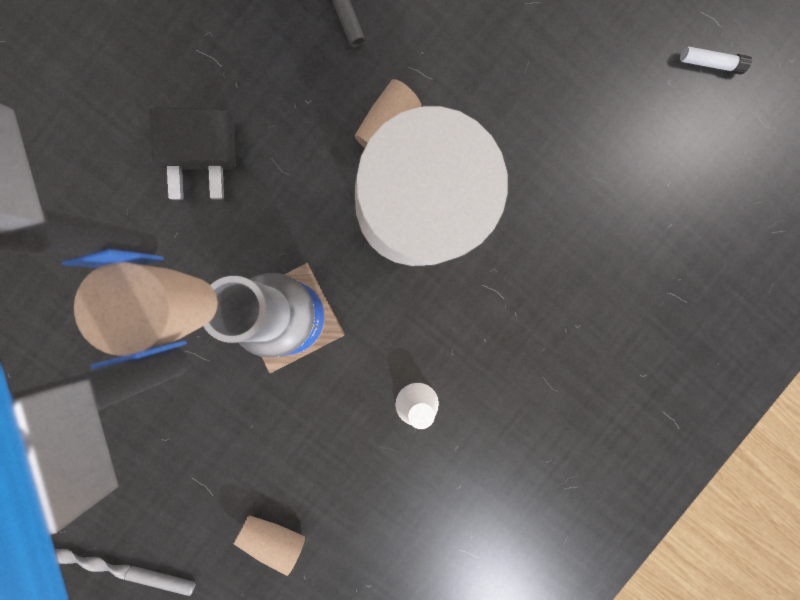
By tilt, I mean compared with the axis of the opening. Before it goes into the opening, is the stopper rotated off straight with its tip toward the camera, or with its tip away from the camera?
It's rotated with its tip away from the camera.
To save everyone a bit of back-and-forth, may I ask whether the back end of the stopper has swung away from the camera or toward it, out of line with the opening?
Toward
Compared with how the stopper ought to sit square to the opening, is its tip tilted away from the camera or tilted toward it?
Away from the camera
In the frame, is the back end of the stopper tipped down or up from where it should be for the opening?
down
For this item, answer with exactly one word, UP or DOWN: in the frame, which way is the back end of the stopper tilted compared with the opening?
DOWN
